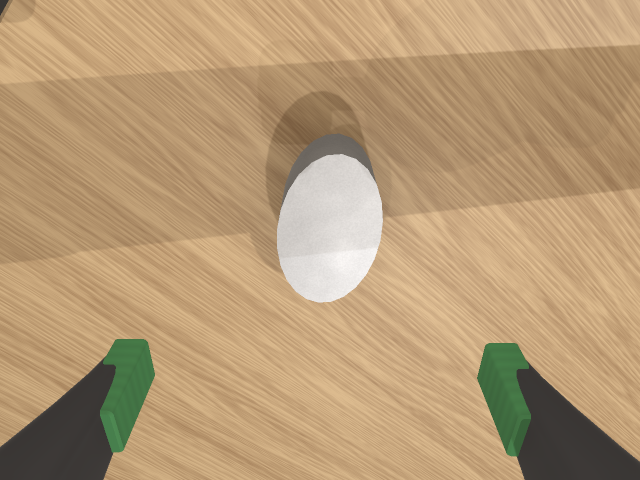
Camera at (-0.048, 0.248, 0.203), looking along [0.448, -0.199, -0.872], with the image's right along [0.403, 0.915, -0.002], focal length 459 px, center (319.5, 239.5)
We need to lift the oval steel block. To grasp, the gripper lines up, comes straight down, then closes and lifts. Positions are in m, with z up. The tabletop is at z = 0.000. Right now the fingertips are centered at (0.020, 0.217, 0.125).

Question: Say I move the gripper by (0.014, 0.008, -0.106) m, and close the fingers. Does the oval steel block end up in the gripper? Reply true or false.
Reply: true

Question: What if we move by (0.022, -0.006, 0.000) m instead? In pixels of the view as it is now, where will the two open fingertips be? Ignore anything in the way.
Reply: (183, 424) and (480, 427)

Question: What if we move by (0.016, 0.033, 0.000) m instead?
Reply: (311, 362) and (636, 365)

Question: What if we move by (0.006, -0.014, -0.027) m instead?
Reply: (155, 319) and (411, 322)

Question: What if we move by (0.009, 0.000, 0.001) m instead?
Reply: (171, 387) and (491, 391)
